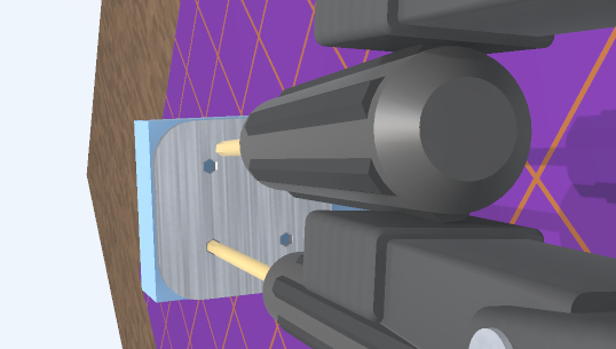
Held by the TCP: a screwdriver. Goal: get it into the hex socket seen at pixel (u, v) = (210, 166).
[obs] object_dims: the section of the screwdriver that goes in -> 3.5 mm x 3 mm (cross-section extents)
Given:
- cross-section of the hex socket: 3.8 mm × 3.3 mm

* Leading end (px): x=222, y=148
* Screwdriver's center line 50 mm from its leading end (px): x=267, y=145
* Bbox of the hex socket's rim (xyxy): [203, 159, 216, 173]
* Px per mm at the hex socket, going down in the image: 3.9
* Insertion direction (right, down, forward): [-0.34, -0.03, 0.94]
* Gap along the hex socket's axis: 26.5 mm
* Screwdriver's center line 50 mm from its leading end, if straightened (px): x=304, y=160
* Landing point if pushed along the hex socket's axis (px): x=192, y=144

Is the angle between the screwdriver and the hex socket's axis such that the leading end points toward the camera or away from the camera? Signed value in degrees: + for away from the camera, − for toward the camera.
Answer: 8

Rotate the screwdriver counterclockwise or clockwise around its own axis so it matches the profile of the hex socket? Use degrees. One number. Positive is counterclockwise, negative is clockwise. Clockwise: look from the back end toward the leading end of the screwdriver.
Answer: 5

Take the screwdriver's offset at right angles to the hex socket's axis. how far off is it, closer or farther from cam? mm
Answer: closer, 5.7 mm

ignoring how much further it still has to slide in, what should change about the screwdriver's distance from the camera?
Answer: make it farther
